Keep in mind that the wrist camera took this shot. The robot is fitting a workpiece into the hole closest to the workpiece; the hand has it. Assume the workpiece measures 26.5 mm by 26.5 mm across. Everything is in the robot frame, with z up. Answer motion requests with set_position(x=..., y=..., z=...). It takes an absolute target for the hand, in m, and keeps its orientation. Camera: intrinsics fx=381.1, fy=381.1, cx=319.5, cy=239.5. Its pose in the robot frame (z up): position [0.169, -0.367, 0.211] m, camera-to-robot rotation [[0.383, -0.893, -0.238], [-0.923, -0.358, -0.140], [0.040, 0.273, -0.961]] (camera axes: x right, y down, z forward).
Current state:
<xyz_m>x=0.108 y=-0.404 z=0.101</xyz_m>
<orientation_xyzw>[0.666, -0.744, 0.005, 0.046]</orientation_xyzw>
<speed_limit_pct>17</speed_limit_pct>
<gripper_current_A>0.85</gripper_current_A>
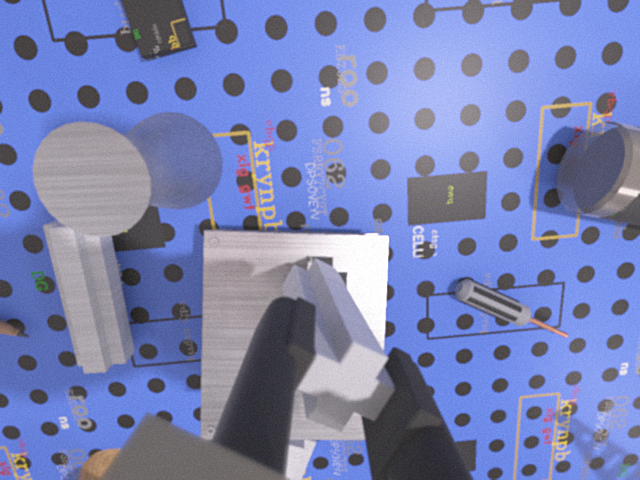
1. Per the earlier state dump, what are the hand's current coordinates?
x=0.108 y=-0.404 z=0.101
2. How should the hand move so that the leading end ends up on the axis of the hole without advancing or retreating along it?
set_position(x=0.110, y=-0.407, z=0.101)
